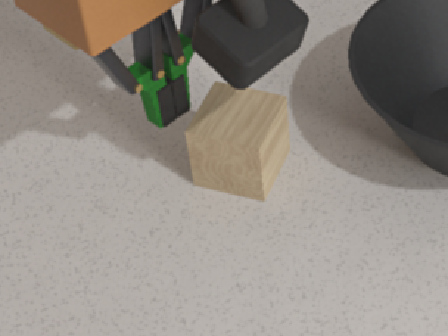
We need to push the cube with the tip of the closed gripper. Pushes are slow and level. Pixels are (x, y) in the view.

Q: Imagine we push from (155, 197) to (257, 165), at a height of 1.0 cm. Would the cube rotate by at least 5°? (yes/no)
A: yes
